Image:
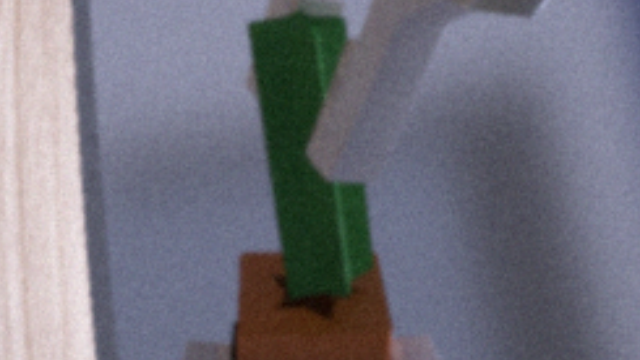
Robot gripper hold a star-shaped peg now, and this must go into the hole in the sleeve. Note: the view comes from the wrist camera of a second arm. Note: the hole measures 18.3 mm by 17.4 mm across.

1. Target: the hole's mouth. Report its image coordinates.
(312, 291)

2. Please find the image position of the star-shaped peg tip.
(326, 279)

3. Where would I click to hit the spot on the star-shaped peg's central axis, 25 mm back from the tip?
(311, 167)

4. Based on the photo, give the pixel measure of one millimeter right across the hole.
5.4

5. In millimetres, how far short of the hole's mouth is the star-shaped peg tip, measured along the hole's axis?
1.4 mm

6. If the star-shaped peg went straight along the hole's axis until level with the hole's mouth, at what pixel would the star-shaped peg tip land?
(326, 285)

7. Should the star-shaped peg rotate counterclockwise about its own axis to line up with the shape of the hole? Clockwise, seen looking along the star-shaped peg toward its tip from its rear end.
no

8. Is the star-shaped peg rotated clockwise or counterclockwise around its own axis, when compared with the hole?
counterclockwise

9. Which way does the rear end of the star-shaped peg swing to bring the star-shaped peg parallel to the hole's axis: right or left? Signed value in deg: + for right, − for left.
+8

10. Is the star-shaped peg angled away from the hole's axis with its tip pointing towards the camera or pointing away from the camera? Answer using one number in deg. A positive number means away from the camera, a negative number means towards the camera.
-4

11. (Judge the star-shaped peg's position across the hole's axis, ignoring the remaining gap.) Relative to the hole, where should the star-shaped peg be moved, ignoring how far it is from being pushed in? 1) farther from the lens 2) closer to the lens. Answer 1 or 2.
2

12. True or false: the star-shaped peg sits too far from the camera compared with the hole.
True

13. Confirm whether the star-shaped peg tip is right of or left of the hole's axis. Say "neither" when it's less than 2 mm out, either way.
right

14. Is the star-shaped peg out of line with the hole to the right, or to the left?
right
